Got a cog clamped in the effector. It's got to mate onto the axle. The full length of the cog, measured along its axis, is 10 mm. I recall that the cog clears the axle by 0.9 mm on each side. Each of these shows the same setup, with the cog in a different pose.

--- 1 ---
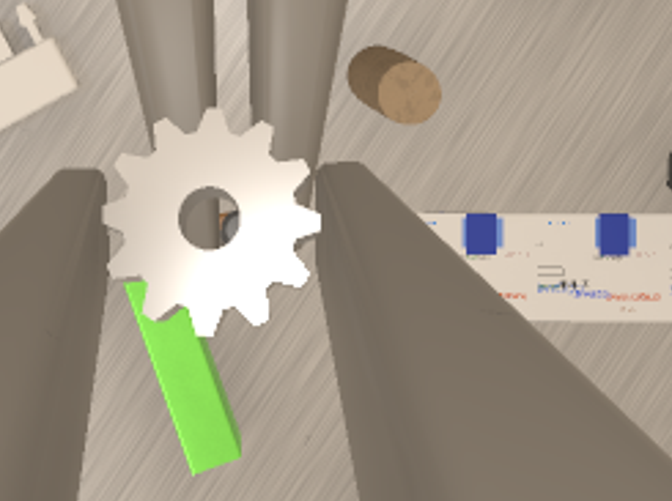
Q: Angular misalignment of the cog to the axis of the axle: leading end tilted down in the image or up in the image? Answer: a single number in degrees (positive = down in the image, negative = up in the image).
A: 1
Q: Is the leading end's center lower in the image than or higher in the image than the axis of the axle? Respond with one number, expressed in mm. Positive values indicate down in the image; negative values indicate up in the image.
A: 0.0
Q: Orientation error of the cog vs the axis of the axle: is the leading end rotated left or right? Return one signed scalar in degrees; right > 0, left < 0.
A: 4
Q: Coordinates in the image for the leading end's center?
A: x=215, y=227
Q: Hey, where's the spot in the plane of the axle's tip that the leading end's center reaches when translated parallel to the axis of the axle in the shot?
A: x=215, y=230

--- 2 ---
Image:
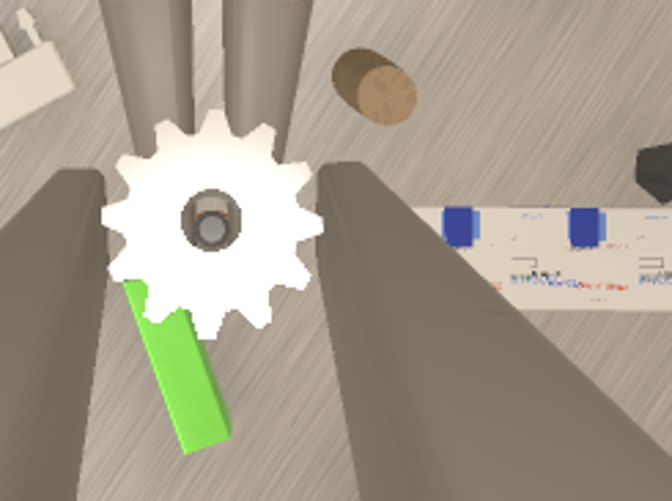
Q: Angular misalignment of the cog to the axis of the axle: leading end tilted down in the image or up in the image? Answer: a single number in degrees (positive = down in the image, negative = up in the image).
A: 0
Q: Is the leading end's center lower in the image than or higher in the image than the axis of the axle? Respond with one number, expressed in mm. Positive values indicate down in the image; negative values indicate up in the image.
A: 1.2
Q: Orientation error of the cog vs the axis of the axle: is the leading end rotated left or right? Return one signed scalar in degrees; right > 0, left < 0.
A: 0
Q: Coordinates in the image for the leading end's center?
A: x=211, y=226
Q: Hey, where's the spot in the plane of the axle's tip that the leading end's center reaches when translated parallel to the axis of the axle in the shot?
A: x=212, y=237

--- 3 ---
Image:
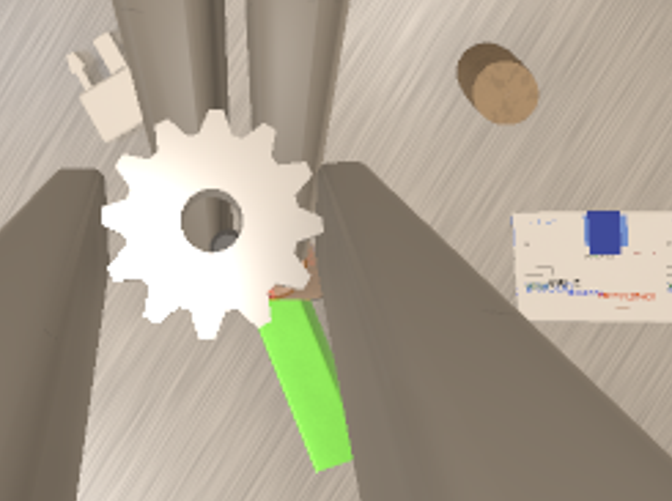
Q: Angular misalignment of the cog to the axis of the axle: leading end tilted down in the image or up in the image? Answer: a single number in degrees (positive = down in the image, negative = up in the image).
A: 0
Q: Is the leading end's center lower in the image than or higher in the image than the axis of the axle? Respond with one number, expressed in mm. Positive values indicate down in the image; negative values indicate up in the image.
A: -2.0
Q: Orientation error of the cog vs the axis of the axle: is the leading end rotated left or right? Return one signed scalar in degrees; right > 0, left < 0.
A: -9
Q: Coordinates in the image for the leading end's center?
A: x=211, y=226
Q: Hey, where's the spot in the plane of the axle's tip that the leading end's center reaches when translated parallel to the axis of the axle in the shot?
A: x=228, y=232

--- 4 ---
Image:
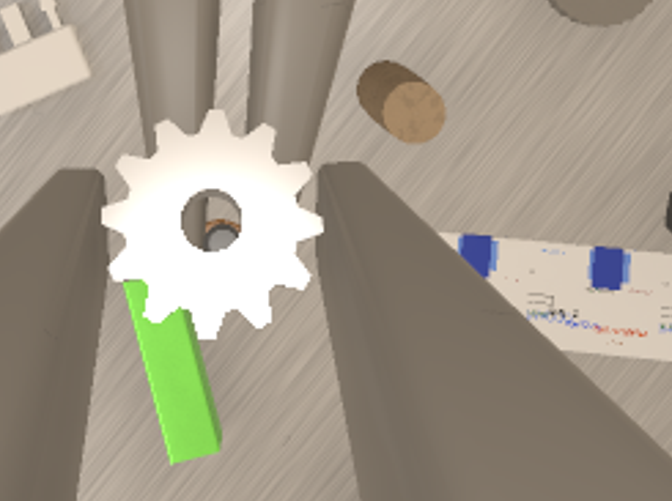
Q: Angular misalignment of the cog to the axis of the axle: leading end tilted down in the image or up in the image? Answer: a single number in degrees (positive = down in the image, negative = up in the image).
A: 0
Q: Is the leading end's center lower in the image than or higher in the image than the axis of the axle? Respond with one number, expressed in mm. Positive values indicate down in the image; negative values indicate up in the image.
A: -1.4
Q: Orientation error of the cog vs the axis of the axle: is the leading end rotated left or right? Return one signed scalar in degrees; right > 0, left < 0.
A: 0
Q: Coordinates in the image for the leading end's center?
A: x=211, y=226
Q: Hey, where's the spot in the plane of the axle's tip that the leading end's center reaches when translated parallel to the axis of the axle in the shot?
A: x=211, y=232

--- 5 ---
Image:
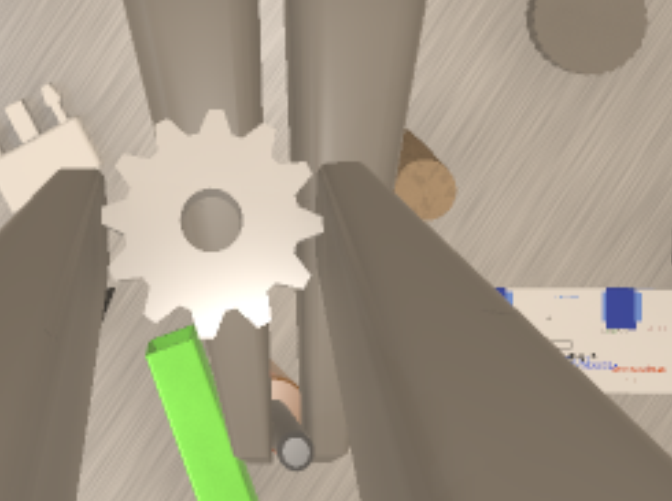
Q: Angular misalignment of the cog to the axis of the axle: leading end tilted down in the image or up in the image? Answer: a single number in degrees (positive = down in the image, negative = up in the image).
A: 0
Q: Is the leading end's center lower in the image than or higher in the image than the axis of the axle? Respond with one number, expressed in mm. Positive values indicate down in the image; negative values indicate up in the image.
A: -28.1
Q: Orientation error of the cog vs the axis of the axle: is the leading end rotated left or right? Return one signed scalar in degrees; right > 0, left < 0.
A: 0
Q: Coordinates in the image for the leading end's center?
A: x=211, y=226
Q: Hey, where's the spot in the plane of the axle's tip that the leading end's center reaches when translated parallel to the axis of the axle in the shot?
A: x=211, y=239

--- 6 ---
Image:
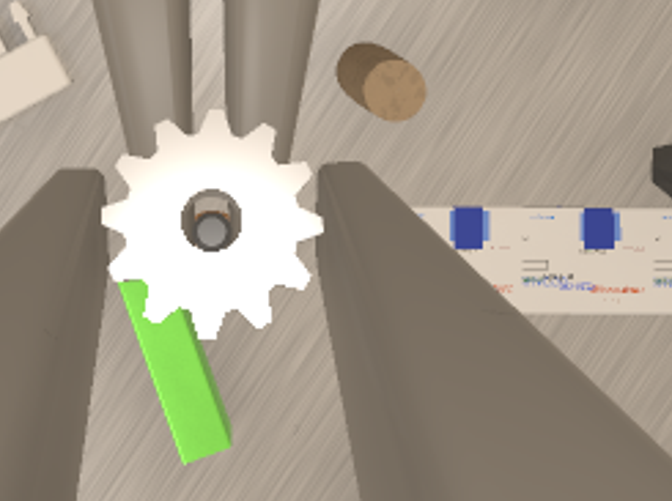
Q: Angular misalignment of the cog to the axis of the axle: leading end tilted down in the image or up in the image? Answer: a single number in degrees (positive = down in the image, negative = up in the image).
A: 0
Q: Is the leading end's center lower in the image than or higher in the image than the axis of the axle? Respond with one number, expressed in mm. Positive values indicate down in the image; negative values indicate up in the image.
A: 0.0
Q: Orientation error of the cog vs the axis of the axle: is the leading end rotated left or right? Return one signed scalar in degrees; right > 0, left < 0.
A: 0
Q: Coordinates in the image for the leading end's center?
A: x=211, y=226
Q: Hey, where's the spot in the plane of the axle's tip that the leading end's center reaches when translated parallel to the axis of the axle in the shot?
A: x=211, y=231
